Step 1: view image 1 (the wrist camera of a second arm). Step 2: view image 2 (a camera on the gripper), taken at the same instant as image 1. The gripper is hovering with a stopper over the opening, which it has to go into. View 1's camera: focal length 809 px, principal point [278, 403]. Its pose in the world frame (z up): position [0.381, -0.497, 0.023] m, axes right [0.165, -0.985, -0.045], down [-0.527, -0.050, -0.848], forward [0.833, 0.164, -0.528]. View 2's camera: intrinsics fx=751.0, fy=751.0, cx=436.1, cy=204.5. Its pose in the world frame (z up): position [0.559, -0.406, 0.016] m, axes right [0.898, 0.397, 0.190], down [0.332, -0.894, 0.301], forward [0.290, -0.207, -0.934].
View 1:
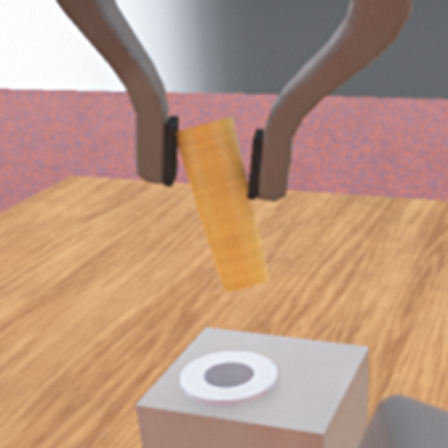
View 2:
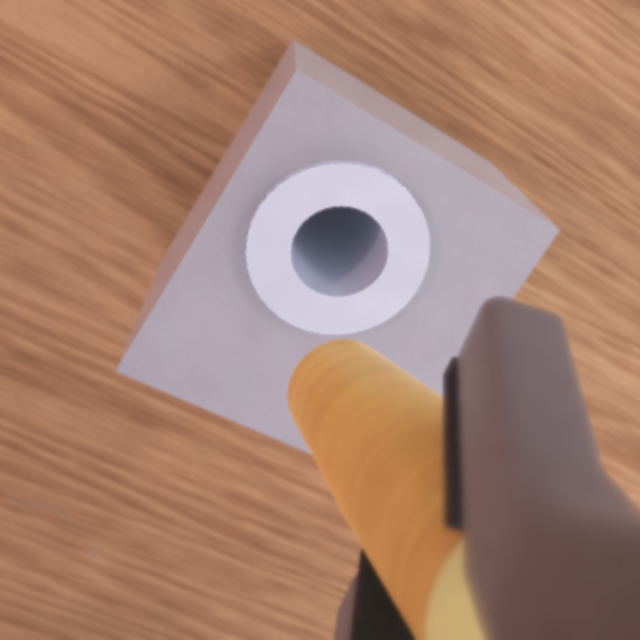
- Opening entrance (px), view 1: [228, 374]
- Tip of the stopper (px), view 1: [246, 283]
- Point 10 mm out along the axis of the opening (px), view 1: [225, 344]
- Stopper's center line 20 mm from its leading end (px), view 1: [226, 211]
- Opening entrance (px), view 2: [340, 252]
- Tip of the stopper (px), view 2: [338, 389]
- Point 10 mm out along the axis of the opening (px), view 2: [345, 277]
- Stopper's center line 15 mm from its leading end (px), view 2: [383, 439]
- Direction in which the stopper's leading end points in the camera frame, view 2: [-0.43, -0.13, 0.89]
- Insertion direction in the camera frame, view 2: [-0.19, -0.30, 0.93]
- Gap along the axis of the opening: 28.7 mm
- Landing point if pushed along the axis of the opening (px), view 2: [325, 293]
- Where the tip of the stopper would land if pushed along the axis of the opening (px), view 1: [252, 374]

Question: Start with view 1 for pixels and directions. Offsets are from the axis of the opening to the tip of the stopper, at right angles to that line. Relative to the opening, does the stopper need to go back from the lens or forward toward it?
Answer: Back from the lens, 1.3 mm.

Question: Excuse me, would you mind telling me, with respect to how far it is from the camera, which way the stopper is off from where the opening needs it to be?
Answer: Too near the camera

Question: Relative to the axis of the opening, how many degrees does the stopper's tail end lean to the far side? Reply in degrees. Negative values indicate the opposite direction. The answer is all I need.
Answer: 13

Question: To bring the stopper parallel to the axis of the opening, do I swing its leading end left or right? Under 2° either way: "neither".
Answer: Left
